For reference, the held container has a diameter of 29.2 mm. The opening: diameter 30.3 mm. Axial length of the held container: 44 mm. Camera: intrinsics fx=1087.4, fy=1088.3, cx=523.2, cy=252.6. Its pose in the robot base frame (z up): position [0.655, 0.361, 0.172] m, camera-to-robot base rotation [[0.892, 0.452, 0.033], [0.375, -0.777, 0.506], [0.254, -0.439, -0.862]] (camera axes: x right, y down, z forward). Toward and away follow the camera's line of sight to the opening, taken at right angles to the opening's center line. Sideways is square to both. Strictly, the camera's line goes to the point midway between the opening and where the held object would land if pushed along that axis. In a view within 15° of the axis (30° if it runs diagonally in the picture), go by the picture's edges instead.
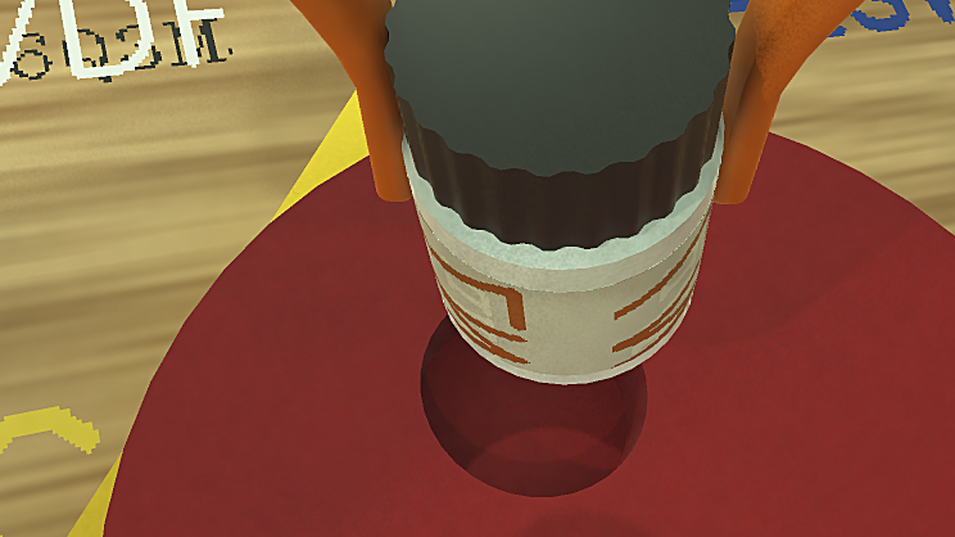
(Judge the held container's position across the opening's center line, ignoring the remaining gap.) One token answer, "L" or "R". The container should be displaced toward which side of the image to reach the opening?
R
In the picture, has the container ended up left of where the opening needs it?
Yes
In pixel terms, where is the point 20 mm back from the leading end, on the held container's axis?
[563, 180]
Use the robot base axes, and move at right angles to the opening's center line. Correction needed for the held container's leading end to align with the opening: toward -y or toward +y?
-y
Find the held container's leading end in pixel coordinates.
[566, 270]
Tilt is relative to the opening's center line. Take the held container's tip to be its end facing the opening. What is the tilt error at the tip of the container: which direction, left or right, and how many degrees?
Right, 10°
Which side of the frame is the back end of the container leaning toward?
Left
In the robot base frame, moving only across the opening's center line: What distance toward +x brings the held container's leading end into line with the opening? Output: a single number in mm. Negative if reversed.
+1.9
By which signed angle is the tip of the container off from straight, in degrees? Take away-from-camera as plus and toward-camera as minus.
+7°
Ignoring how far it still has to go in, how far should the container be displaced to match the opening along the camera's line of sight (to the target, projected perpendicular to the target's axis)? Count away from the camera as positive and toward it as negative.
-4.1 mm
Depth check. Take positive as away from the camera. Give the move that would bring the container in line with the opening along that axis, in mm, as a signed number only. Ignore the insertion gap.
-4.1
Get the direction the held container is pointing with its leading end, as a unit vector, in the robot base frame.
[0.28, 0.12, -0.95]
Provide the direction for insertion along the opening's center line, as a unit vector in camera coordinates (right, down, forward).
[-0.16, 0.49, 0.86]
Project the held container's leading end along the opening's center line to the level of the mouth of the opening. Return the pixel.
[533, 352]
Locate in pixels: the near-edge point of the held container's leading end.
[528, 367]
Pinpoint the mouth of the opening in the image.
[535, 384]
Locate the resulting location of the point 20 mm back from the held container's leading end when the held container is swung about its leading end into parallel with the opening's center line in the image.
[605, 175]
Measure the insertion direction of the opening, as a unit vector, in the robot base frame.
[0.11, 0.00, -0.99]
